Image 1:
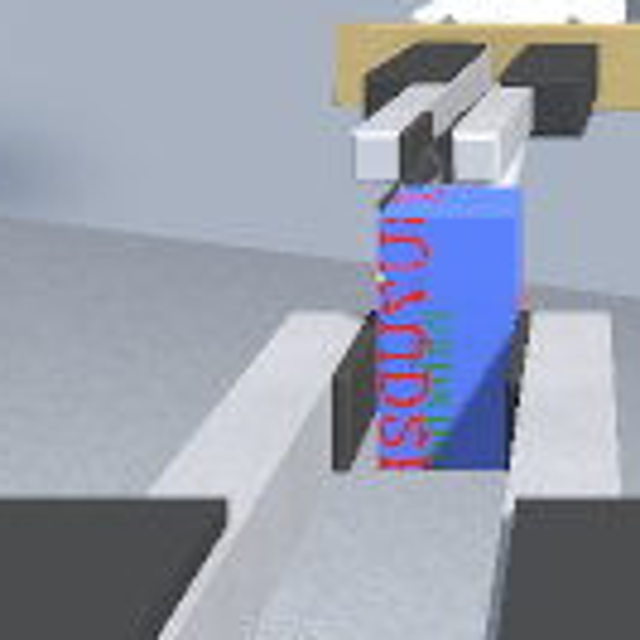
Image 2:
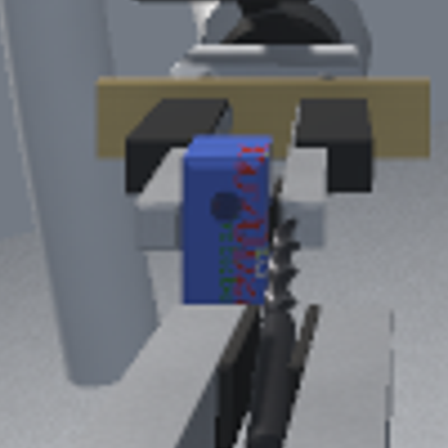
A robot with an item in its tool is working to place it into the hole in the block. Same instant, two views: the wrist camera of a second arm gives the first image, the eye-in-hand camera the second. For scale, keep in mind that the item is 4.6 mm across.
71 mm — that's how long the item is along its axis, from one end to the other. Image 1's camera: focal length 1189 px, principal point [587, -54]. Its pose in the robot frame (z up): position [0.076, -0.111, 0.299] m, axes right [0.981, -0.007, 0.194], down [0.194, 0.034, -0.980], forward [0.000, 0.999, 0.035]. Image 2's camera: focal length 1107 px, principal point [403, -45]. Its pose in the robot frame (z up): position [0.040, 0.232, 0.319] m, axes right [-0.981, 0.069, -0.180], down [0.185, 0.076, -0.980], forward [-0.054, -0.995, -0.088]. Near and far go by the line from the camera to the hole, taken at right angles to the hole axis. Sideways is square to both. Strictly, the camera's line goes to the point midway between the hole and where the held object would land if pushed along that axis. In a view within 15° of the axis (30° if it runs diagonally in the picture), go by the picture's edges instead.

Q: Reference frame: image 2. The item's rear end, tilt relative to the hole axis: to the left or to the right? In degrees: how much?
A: 1 degree right
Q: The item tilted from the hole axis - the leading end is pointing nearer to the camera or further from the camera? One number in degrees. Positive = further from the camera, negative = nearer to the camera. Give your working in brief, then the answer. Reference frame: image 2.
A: If it were straight, the item would be seen about 16° from end-on
It's seen about 18° from end-on
Its rear end leans 18 - 16 = 2° further from the camera, so its leading end points nearer to the camera
So: -2
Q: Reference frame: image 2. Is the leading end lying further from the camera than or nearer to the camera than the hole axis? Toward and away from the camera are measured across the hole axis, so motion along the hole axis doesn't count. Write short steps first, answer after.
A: Image 2: leading end at [287, 228], hole at [225, 207]
Image 1: leading end at [390, 213], hole at [461, 253]
Let g be the gap along the axis, d the offset away from image 2's camera, and s the offset to the right in image 2
s ≈ 11.1 mm
In image 2 it looks 0.0 mm out along the axis: 0.28 g + 0.96 d - 0.09 s = 0.0
In image 1 it looks 1.3 mm out along the axis: 0.27 g - 0.78 d - 0.57 s = 1.3
Solving: g = 17.0 mm, d = -3.9 mm
So: nearer
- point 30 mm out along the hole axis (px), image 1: [482, 201]
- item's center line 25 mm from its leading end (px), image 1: [414, 182]
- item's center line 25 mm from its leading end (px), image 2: [282, 285]
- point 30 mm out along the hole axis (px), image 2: [205, 261]
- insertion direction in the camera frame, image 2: [-0.06, -0.04, 1.00]
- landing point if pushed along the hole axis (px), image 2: [291, 200]
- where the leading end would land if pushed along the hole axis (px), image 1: [367, 244]
